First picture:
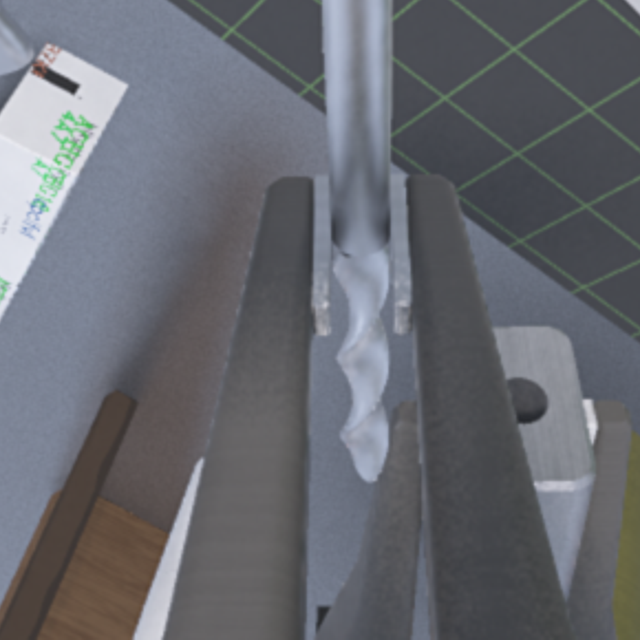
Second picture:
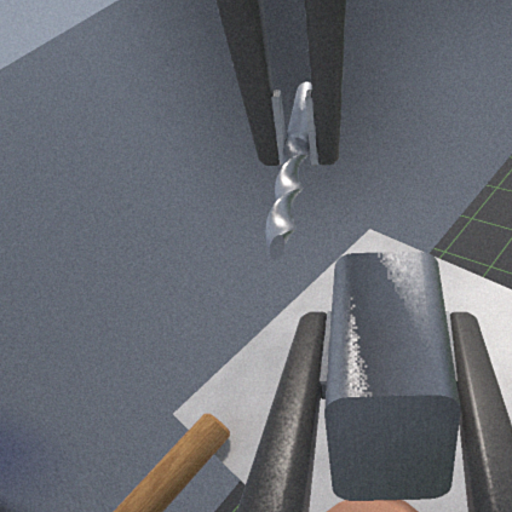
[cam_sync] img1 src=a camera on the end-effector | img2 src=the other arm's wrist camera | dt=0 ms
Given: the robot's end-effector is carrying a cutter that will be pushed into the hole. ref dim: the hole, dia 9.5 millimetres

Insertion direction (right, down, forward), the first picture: [0.01, 0.77, 0.64]
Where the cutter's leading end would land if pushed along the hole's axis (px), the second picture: (274, 259)
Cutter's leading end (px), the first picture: (364, 462)
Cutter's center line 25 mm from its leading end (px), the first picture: (363, 364)
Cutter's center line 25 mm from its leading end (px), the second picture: (288, 191)
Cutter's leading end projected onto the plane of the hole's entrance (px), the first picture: (365, 478)
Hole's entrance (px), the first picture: (520, 400)
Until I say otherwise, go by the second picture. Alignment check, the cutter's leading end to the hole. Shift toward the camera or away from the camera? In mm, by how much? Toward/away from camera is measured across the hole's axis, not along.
Away, 11 mm
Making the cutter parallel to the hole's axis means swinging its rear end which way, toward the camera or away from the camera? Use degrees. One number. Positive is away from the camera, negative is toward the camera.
0.0
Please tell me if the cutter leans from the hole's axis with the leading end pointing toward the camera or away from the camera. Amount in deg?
0.0°
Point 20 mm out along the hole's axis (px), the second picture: (389, 253)
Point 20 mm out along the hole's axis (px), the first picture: (530, 325)
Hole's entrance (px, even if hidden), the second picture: (391, 303)
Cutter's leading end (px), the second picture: (277, 247)
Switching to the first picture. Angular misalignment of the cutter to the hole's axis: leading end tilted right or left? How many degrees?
0.0°
